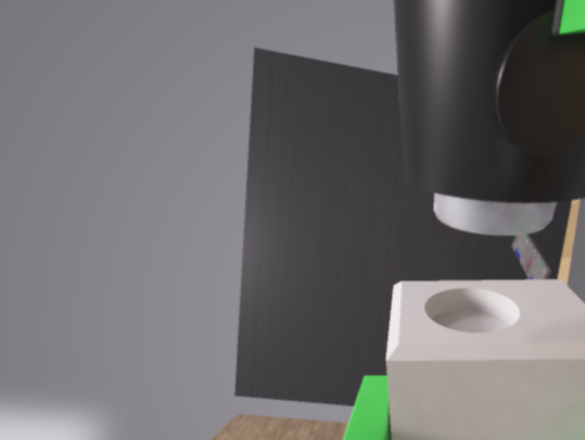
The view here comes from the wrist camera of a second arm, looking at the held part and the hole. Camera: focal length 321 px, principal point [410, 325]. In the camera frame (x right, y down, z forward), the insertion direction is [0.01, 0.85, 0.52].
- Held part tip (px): [490, 216]
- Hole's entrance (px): [470, 307]
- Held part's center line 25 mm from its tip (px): [517, 41]
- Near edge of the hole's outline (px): [467, 332]
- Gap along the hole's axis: 22.4 mm
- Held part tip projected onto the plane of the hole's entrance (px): [479, 318]
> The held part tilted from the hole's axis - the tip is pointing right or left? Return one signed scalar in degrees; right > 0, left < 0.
-2
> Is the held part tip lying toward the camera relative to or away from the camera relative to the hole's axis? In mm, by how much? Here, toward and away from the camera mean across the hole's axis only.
Toward, 4.6 mm
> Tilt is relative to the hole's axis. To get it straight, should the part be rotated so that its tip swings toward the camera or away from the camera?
Toward the camera
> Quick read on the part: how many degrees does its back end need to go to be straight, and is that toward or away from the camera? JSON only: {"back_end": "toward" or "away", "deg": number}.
{"back_end": "away", "deg": 4}
